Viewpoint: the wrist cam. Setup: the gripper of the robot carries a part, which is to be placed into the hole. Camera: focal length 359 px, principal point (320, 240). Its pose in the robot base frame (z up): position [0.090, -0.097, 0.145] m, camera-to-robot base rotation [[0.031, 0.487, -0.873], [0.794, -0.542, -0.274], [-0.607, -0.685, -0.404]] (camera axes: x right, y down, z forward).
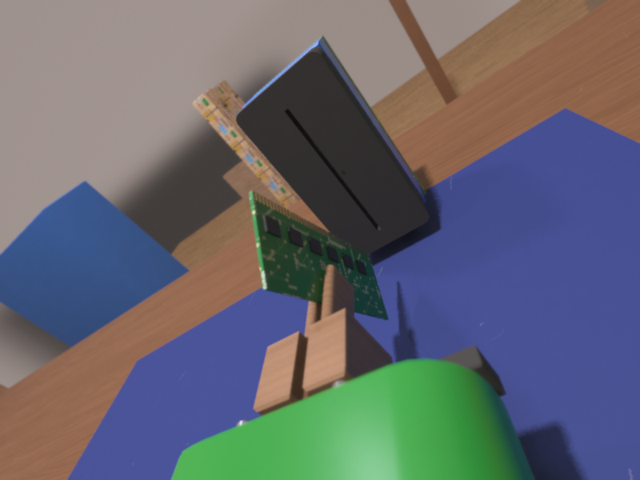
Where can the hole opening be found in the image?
(337, 175)
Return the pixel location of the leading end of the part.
(321, 229)
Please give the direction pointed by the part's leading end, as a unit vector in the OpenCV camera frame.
[-0.21, -0.86, 0.46]
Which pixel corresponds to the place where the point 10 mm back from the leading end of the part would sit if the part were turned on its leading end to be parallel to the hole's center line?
(320, 240)
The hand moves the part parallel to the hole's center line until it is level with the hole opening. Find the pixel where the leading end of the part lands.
(327, 179)
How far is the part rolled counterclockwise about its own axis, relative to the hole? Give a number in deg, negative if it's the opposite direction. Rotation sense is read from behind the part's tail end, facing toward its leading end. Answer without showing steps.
0
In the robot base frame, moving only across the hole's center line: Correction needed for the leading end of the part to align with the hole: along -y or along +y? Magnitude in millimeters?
+y, 6.4 mm
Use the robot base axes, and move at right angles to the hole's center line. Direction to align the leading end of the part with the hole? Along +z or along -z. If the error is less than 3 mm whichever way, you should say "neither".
neither
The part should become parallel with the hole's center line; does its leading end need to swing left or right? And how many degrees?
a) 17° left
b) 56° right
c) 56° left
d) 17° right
d
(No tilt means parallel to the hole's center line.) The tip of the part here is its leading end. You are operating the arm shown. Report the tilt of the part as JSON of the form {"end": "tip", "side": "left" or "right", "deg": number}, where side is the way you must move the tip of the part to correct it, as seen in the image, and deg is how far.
{"end": "tip", "side": "right", "deg": 17}
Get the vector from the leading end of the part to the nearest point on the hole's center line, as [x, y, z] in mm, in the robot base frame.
[0.8, 6.4, -1.4]
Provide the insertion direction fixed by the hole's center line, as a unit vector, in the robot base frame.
[-0.99, 0.12, 0.00]
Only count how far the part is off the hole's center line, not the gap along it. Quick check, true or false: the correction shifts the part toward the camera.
True
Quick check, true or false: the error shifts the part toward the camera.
False
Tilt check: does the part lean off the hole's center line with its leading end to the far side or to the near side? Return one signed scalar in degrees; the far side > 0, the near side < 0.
-28
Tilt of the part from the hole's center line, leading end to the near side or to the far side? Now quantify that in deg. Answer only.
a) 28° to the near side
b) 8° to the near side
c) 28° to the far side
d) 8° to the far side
a
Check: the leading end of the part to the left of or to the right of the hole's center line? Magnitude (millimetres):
Left, 5.8 mm
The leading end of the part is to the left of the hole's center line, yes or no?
Yes
